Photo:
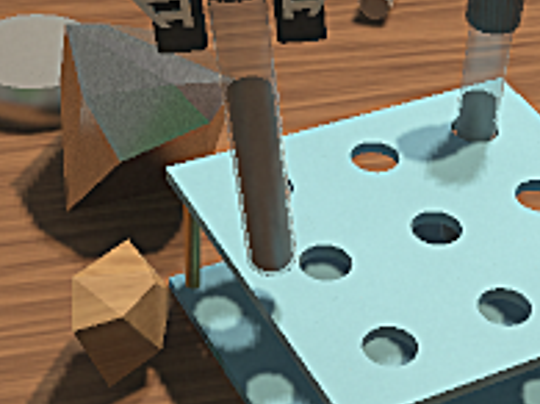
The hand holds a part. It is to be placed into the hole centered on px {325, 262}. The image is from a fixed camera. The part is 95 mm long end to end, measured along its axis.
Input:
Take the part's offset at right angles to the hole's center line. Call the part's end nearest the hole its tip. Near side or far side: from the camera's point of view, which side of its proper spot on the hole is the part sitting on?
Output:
Near side
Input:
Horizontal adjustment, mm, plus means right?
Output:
14 mm
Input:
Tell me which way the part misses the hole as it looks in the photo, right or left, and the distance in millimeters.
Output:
Left, 14 millimeters
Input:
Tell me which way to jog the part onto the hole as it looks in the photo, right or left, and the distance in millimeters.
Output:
Right, 14 millimeters
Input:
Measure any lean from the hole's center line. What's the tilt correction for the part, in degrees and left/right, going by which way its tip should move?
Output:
8° left
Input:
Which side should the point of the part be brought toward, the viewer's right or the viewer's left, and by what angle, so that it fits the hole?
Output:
The viewer's left, 8°
